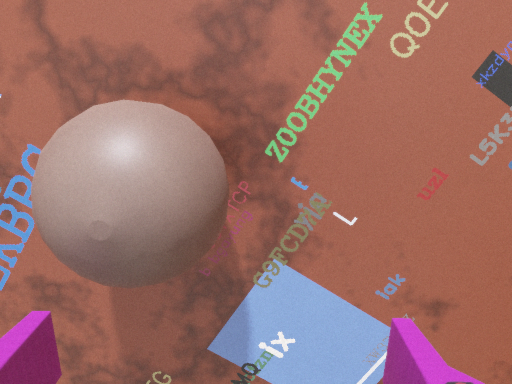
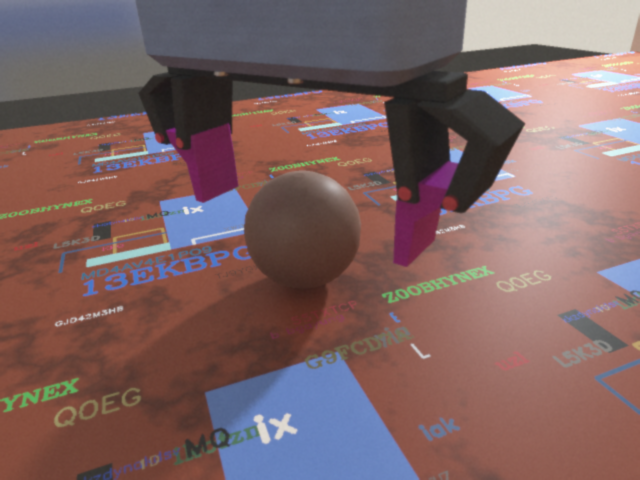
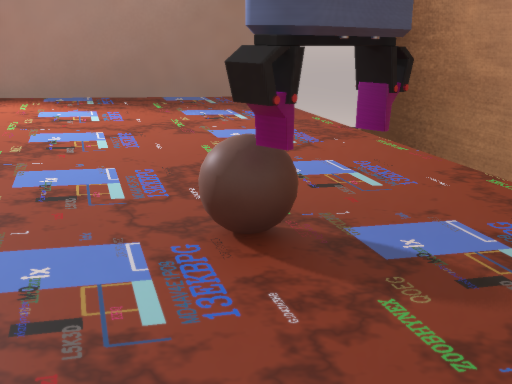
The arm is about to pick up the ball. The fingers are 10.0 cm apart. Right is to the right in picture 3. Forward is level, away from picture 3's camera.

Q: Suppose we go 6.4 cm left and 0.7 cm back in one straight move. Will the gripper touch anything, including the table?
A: No.
